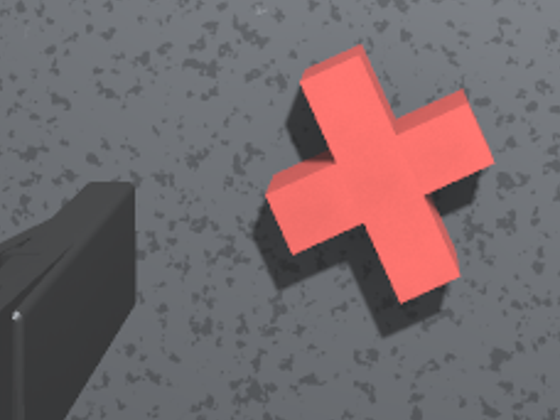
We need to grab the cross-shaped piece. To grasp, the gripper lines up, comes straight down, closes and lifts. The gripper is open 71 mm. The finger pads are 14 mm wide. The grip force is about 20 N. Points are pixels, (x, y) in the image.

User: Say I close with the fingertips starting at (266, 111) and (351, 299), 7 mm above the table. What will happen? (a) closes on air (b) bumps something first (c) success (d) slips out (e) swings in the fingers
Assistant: c
